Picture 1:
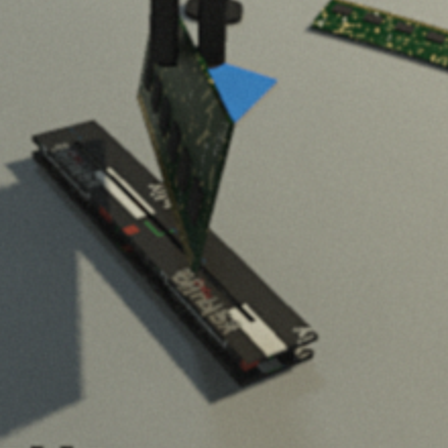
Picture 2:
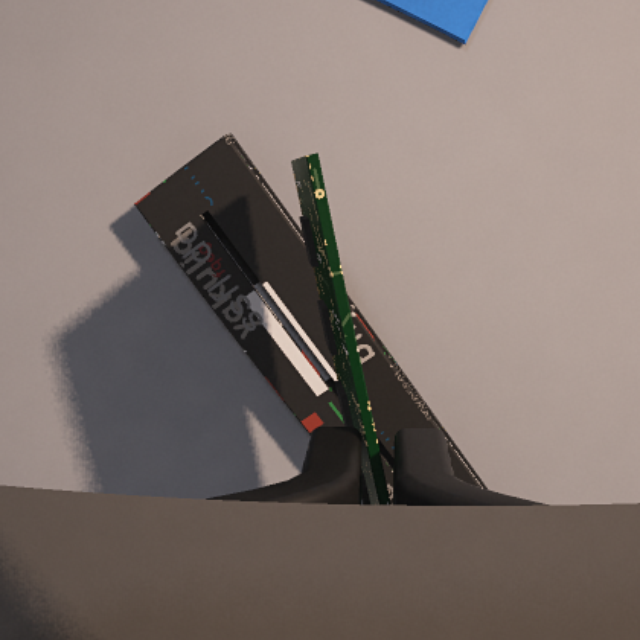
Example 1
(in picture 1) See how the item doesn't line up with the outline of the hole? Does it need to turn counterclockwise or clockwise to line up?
counterclockwise
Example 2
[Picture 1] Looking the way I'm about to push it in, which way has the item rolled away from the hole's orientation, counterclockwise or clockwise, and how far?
Clockwise, 24°.
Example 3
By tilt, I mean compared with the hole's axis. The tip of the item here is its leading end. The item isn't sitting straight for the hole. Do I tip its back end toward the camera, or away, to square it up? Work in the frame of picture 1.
Toward
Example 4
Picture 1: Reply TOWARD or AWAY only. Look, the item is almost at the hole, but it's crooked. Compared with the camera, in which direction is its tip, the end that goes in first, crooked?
TOWARD
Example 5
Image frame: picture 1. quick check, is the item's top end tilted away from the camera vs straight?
yes
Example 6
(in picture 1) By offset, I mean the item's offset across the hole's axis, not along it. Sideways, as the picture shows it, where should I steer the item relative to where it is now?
Further left
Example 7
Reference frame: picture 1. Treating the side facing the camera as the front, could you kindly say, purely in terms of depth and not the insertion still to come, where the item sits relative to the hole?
Behind it
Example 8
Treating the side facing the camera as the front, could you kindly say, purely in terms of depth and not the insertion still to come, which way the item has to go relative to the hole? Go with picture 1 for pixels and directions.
Toward the front
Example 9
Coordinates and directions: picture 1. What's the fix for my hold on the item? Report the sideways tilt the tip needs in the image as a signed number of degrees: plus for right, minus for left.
6°
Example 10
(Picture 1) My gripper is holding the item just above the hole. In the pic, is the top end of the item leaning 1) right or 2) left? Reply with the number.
1
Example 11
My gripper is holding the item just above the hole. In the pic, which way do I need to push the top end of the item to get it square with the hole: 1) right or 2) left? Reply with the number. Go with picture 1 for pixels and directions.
2
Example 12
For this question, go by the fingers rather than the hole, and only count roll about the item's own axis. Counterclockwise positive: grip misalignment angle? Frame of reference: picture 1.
+12°
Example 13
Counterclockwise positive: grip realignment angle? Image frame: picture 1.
-12°
